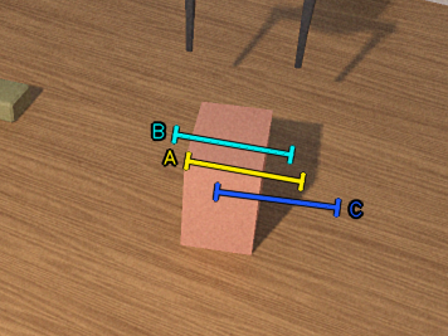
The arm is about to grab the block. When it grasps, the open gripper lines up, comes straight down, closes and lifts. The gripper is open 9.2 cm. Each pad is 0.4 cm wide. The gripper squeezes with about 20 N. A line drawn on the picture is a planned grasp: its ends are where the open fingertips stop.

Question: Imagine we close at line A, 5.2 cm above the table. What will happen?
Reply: It's held firmly, and lifts cleanly.
